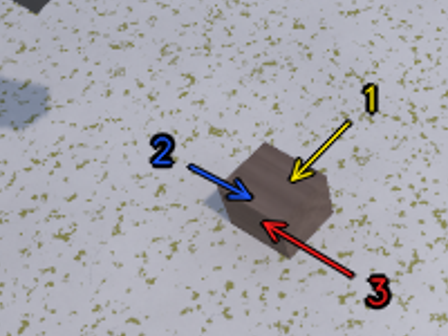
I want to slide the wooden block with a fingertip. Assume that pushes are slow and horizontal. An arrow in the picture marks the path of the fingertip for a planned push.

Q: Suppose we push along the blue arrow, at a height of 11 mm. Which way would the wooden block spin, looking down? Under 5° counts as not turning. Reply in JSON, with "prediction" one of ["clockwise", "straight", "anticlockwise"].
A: {"prediction": "anticlockwise"}
